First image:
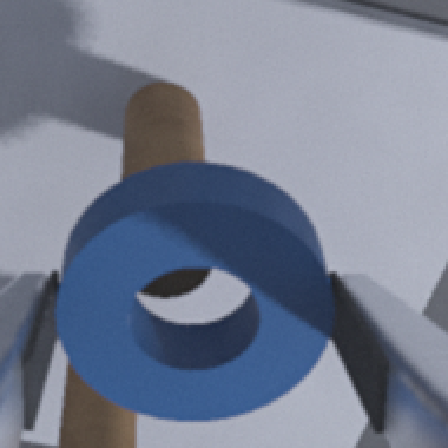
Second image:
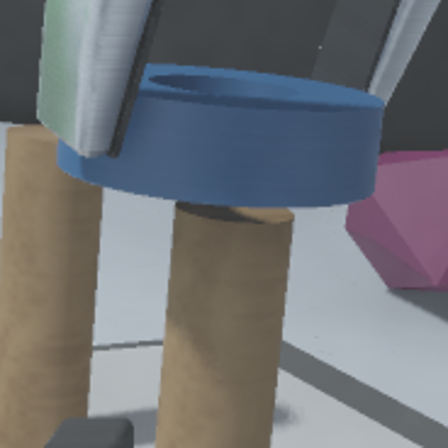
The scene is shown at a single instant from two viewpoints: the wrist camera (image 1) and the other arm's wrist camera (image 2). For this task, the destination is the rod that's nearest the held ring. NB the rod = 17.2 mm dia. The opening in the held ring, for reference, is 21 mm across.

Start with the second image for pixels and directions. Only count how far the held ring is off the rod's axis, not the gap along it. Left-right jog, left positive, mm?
-2.9 mm

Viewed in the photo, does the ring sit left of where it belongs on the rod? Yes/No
Yes

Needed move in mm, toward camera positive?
-3.5 mm
